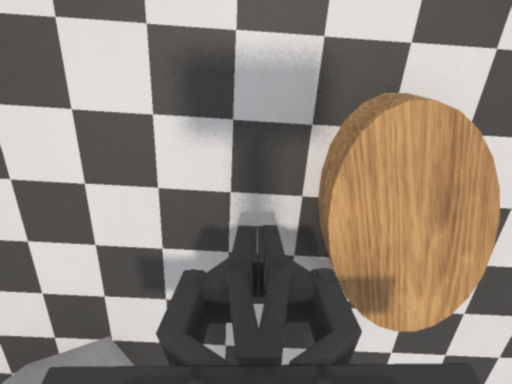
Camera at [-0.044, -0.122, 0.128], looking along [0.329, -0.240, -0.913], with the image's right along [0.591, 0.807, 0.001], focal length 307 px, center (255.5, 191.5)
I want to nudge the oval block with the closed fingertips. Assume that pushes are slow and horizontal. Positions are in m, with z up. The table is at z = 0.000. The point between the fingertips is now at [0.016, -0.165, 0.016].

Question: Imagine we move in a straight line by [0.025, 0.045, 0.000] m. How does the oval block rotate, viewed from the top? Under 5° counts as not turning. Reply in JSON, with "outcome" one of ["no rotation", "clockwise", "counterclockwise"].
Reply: {"outcome": "no rotation"}

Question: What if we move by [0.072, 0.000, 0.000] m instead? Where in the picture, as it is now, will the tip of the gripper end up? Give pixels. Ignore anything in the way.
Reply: [340, 339]
